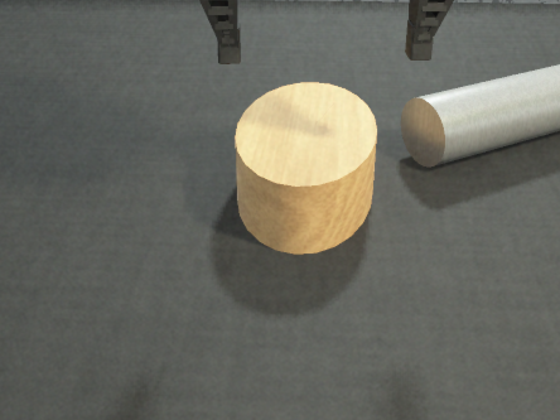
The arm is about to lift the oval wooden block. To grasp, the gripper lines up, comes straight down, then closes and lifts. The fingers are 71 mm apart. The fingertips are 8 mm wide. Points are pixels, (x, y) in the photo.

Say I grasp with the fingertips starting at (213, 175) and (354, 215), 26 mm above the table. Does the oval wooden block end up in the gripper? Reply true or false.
false
